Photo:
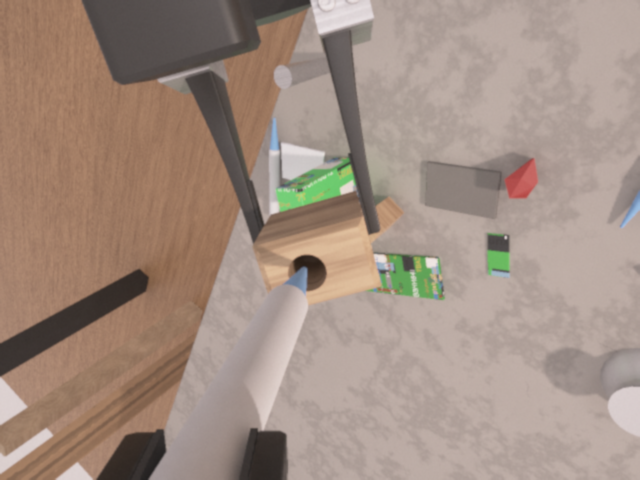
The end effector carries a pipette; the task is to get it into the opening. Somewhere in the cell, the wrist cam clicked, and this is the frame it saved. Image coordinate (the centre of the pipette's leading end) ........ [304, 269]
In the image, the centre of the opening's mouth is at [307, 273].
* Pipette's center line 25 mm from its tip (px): [290, 297]
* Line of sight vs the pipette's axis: 17°
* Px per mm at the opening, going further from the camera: 3.2
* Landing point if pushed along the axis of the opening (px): [304, 266]
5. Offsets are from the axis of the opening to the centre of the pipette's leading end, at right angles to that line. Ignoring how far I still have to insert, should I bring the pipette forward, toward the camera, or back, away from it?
I should bring it back.
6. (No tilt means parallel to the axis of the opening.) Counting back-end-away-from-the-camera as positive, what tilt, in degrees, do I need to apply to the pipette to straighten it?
2 degrees
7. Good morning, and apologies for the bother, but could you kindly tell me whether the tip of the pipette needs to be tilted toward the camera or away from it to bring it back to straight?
Toward
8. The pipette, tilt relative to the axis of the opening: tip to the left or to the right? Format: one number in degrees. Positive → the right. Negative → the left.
5
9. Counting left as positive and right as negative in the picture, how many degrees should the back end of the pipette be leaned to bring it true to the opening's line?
-5°
